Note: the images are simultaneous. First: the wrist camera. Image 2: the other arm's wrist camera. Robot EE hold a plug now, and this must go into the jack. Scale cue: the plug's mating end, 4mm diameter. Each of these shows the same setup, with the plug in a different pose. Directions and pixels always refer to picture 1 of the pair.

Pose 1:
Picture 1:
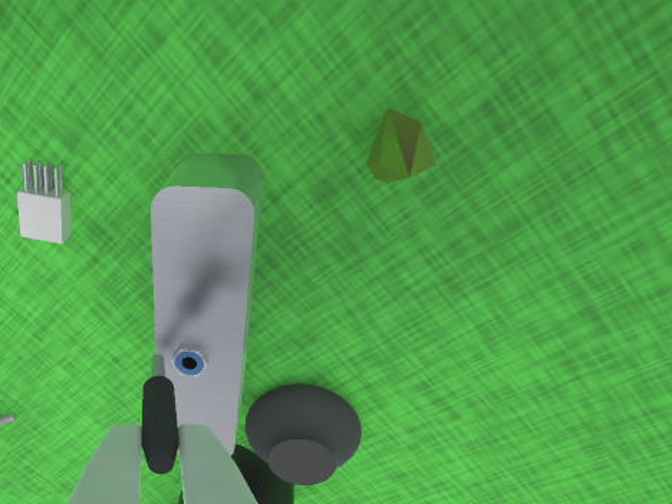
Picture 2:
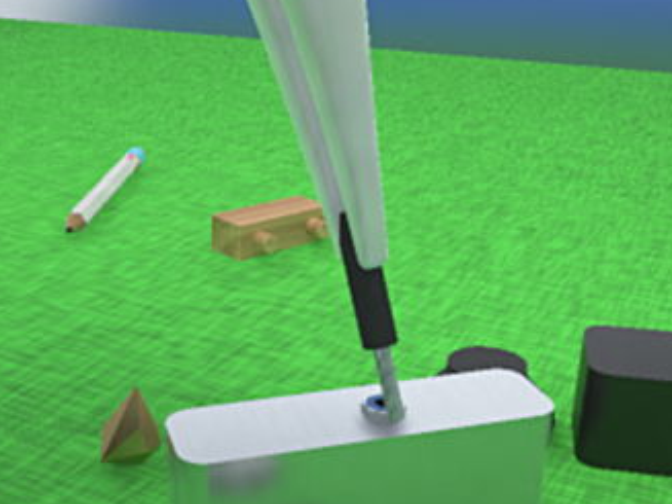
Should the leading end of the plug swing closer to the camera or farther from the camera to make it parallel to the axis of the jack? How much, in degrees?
14.0° closer
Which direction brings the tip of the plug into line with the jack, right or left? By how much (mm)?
9.2 mm right
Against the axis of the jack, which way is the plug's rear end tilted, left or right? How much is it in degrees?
11.0° right

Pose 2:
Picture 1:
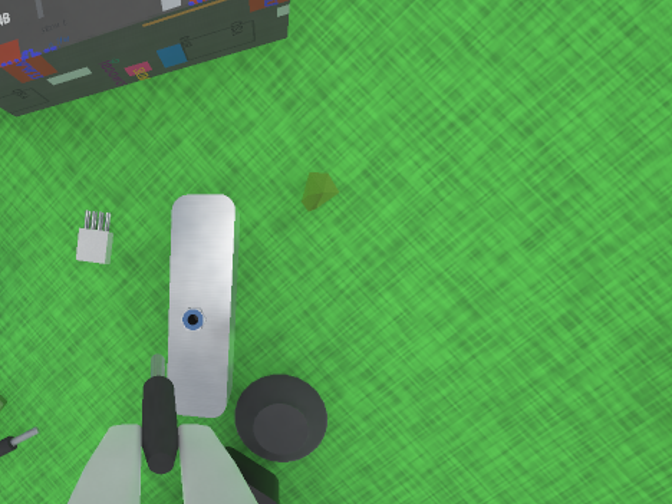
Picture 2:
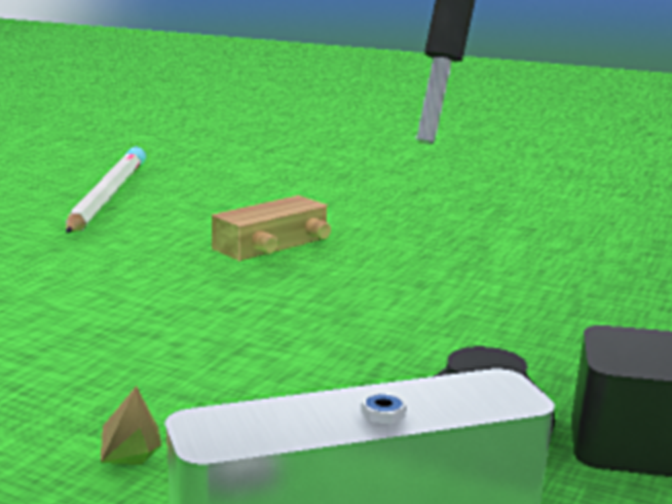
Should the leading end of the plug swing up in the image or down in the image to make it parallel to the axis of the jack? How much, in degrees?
15.9° down
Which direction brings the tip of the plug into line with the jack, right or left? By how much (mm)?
0.8 mm right
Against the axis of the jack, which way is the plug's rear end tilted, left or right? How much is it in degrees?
13.4° right
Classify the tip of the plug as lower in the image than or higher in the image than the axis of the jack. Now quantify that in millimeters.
5.8 mm lower

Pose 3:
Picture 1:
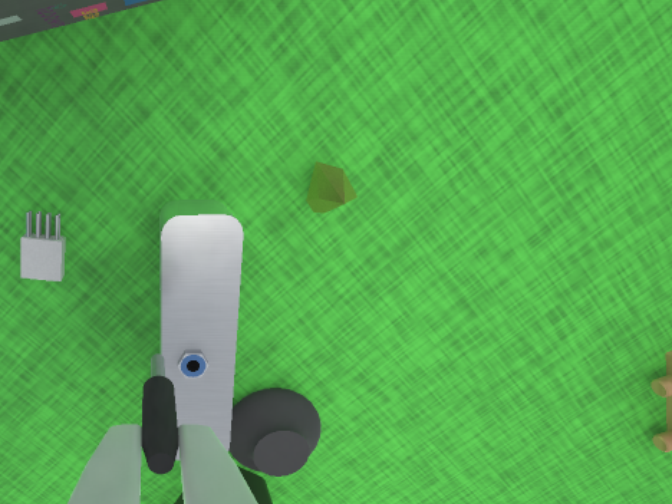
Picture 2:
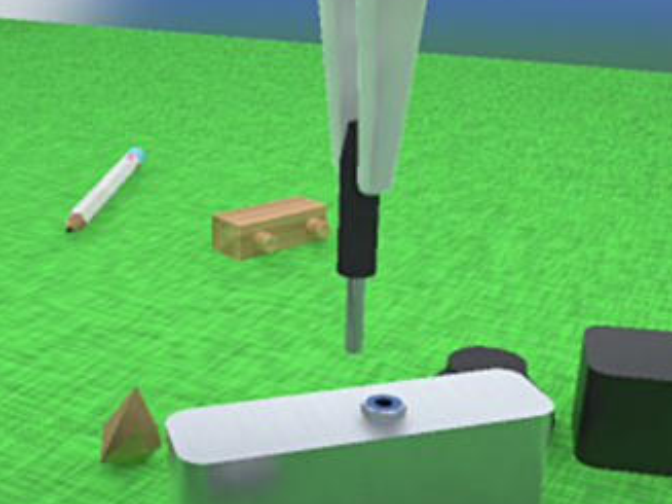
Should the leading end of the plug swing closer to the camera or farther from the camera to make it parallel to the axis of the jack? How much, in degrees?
0.0°
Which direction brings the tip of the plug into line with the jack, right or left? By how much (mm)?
11.0 mm right
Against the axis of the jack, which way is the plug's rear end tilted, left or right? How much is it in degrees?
0.0°
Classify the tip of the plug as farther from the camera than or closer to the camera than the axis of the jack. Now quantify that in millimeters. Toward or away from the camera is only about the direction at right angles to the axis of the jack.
14.2 mm closer

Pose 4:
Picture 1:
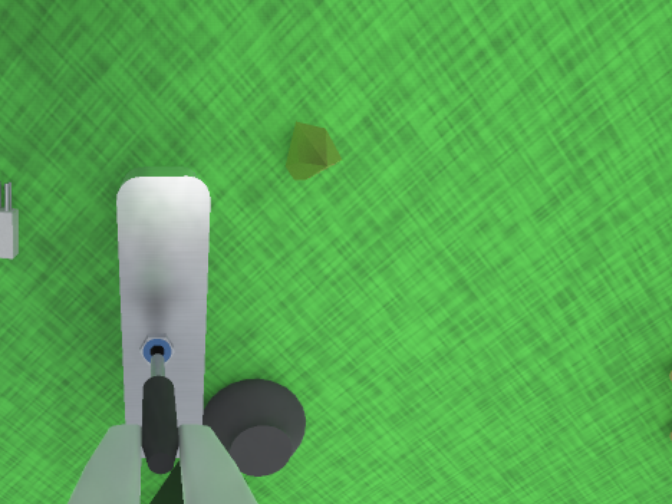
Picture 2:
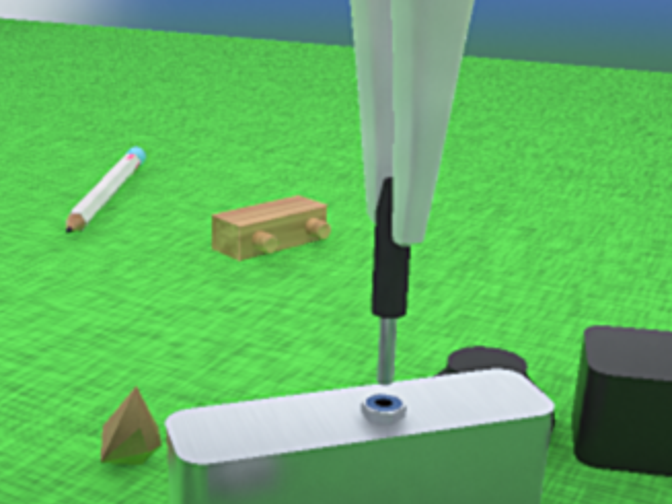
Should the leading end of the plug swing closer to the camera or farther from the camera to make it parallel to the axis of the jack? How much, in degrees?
0.0°
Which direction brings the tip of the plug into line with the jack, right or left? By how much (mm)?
0.0 mm
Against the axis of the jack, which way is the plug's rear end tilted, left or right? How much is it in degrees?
0.0°
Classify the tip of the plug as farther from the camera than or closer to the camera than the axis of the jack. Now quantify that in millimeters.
0.0 mm

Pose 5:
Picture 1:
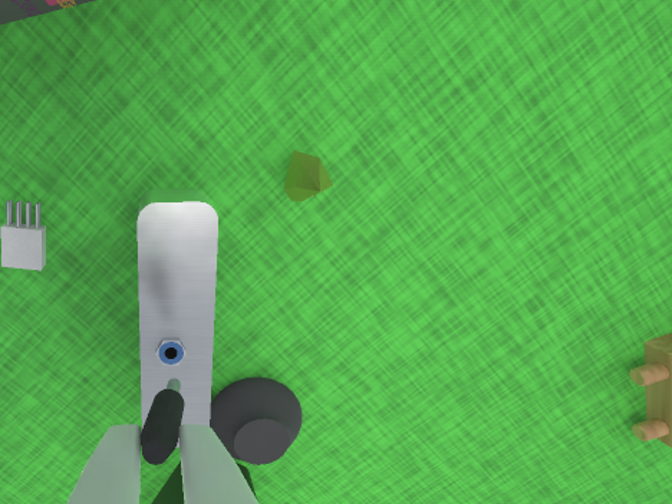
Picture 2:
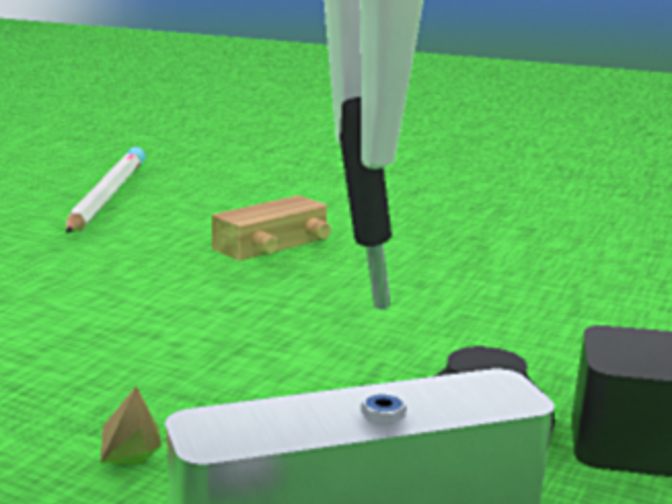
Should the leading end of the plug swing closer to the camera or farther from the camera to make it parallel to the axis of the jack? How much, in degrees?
13.3° closer
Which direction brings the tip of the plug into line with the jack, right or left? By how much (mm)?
0.2 mm left
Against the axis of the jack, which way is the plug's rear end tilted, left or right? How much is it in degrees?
6.2° left
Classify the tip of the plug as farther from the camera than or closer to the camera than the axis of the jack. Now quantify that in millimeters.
1.6 mm closer

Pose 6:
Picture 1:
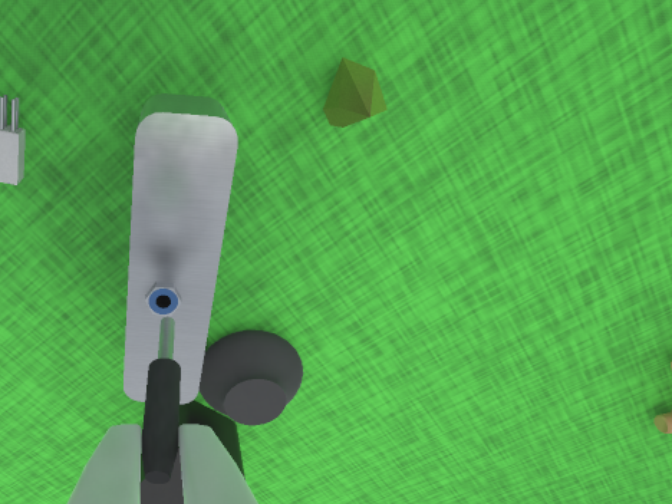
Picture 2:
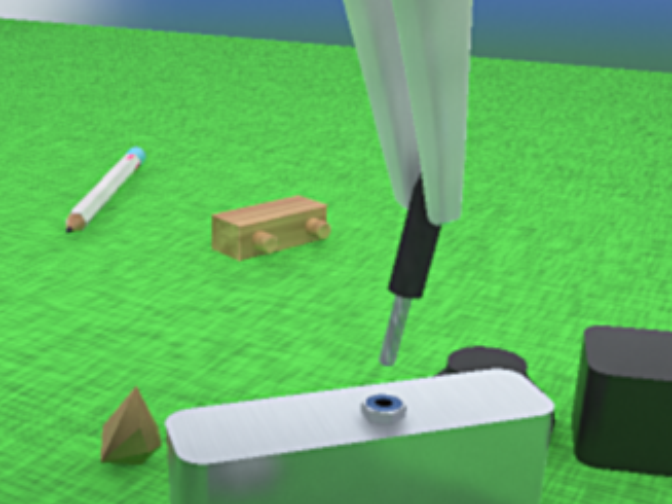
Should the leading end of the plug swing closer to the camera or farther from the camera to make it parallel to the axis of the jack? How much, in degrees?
11.1° farther
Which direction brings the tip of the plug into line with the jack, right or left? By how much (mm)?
1.4 mm left
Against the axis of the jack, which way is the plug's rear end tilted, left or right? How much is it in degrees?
2.2° left
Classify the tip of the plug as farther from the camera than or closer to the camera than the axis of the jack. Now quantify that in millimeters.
0.7 mm farther
